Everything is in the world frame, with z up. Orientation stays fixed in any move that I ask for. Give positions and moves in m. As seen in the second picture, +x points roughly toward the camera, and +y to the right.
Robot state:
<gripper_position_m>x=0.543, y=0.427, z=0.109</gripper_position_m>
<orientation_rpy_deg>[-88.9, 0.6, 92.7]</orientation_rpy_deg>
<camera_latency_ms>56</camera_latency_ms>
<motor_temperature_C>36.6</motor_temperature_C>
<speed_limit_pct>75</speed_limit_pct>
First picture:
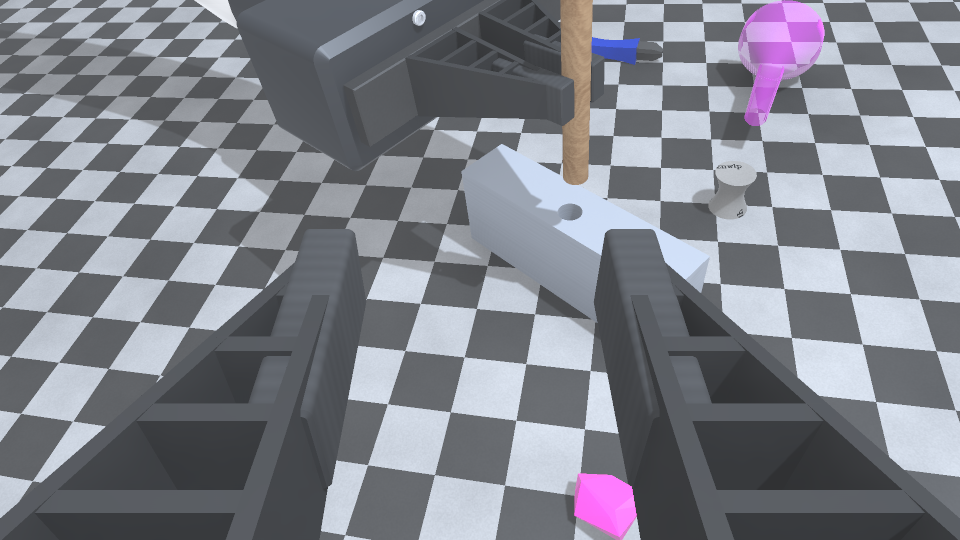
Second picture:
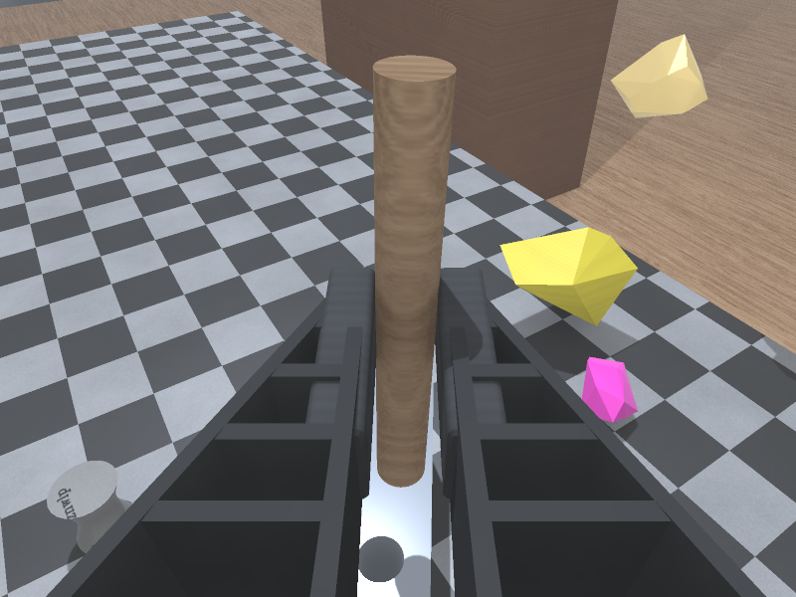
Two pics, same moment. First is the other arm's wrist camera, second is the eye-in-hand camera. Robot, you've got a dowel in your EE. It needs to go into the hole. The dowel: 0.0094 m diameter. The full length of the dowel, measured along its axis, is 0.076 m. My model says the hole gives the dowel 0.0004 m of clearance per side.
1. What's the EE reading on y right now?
0.427
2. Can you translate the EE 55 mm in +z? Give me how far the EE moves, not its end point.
x=0.000, y=0.000, z=0.055
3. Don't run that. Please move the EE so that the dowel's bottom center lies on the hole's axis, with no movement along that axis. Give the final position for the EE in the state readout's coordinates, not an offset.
x=0.550, y=0.423, z=0.109
